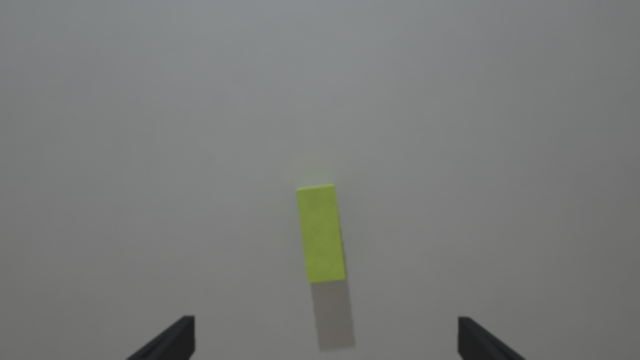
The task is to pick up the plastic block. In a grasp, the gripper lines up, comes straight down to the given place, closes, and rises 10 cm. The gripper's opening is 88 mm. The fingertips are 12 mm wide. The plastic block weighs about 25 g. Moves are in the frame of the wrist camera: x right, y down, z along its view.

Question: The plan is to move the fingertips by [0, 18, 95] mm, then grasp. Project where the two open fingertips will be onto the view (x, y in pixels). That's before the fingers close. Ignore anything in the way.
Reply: [251, 294] and [396, 295]

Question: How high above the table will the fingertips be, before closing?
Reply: 13 mm

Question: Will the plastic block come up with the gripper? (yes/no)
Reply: no

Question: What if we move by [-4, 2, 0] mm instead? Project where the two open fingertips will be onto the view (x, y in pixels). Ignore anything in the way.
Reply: [182, 338] and [445, 339]
